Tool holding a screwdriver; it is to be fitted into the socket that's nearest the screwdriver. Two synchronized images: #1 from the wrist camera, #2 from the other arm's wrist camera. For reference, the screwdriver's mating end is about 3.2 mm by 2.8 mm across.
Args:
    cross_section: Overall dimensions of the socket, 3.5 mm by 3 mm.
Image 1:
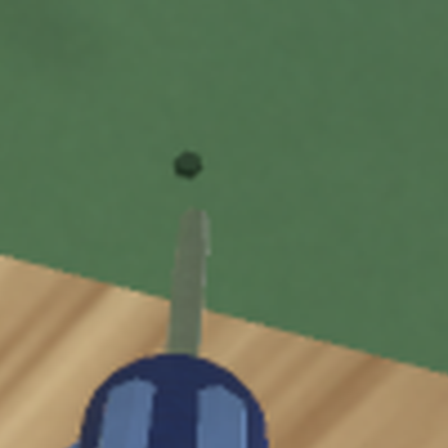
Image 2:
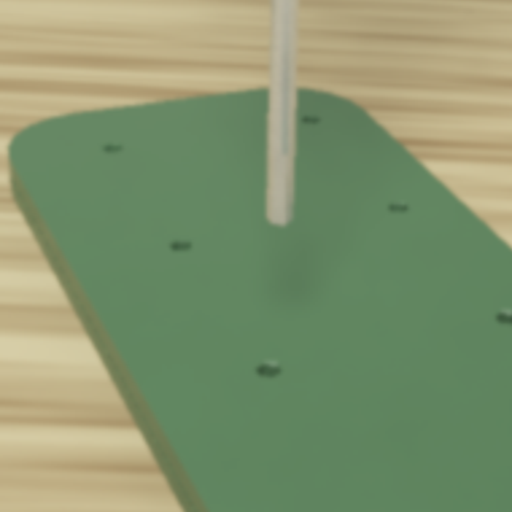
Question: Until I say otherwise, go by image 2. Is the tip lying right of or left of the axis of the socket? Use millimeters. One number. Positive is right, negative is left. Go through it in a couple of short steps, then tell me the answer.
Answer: Tip at (279, 219), socket at (268, 369)
Gap along the axis ≈ 23.7 mm
Pushed straight in, it lands at (278, 379)
Its miss has a component of 9.9 px right
Scale that way ≈ 7.61 px/mm
Offset = 9.9 / 7.61 = 1.3 mm
Answer: 1.3
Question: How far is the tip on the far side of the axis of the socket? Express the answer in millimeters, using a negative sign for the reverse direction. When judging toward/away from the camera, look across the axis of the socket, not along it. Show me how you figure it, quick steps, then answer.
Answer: Image 2: tip at (279, 219), socket at (268, 369)
Image 1: tip at (194, 220), socket at (187, 165)
Let g be the gap along the axis, d the offset away from image 2's camera, and s the offset to the right in image 2
s ≈ 1.3 mm
In image 2 it looks 18.6 mm out along the axis: 0.84 g + 0.55 d = 18.6
In image 1 it looks 2.6 mm across the axis (right is positive): -0.94 d + 0.33 s = 2.6
Solving: g = 23.7 mm, d = -2.3 mm
Answer: -2.3
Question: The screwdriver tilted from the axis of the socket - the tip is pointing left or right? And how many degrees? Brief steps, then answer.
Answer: Tip at (279, 219)
20 mm back along its center line: (283, 74)
If it were straight, that would be at (280, 70)
The difference has a component of 2.2 px right
At about 8.53 px/mm, that's 2.2 / 8.53 = 0.3 mm
Its back end leans asin(0.3 / 20) = 1° that way, so its tip points left
Answer: left, 1°
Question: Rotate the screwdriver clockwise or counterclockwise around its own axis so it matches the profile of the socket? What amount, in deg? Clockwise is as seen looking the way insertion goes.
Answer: Unclear from this view: somewhere between 7° clockwise and 32° counterclockwise. A closer look or another angle would help.
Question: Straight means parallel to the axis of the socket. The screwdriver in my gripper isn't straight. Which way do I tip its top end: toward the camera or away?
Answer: Away from the camera.
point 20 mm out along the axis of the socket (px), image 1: (172, 209)
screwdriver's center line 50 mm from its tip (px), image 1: (178, 385)
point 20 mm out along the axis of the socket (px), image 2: (269, 237)
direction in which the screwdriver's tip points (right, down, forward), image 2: [-0.09, 0.86, 0.51]
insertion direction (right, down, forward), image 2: [-0.07, 0.88, 0.47]
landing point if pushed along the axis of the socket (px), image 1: (209, 167)
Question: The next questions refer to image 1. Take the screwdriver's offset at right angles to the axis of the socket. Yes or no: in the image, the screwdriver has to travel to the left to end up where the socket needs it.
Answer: Yes
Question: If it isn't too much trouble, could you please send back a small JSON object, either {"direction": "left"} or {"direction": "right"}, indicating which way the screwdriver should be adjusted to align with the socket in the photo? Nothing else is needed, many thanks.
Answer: {"direction": "left"}
